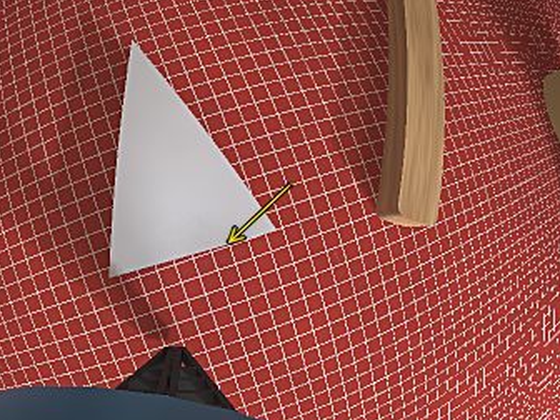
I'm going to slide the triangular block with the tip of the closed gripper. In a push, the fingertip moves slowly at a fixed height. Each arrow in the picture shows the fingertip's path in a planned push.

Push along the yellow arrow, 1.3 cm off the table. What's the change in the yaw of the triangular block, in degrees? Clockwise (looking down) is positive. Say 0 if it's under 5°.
25
